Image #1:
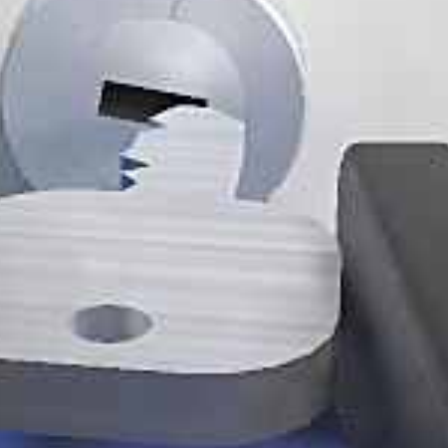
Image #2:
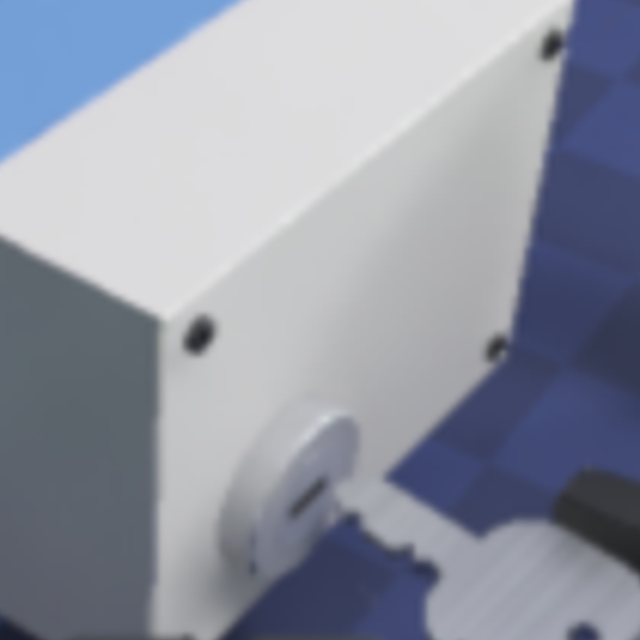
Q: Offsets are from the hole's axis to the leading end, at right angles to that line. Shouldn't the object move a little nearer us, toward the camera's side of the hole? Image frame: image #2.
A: Yes
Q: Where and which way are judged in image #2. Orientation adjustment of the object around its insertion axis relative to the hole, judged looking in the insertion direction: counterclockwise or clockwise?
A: clockwise
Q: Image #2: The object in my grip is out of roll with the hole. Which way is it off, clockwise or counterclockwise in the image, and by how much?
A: Counterclockwise, by 10.7°.
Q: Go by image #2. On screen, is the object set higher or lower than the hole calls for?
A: higher
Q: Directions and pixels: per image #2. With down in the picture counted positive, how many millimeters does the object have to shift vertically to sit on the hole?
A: 2.5 mm
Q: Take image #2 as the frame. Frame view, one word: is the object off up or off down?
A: up
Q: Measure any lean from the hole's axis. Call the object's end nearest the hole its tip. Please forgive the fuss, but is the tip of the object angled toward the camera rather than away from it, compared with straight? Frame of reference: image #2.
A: No
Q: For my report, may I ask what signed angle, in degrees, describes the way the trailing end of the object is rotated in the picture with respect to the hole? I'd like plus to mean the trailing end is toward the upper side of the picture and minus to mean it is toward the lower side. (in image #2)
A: -4.0°
